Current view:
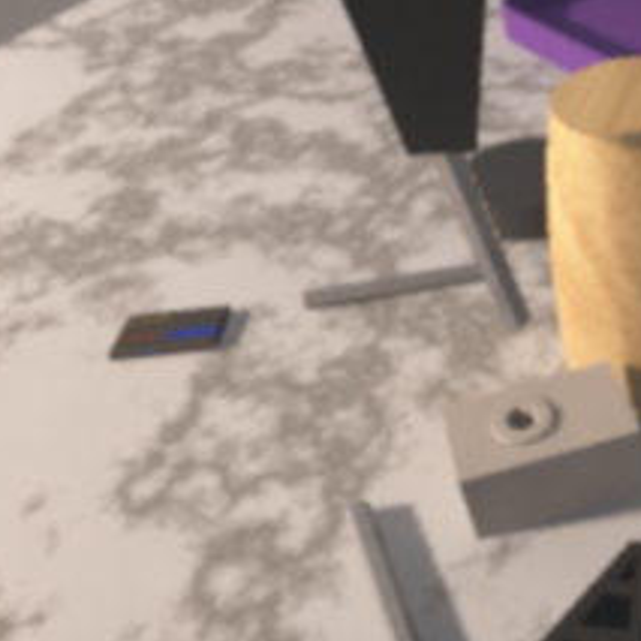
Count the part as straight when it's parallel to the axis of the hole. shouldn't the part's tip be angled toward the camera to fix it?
no

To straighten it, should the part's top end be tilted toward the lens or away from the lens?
Toward the lens, 14.1 degrees.

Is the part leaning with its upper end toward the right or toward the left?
Its upper end is leaning toward the left.

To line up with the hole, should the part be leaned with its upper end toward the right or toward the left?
Its upper end should be leaned toward the right.

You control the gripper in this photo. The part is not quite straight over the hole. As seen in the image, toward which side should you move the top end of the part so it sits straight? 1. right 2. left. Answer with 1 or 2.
1

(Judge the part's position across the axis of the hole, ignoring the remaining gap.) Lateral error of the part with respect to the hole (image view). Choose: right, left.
Right
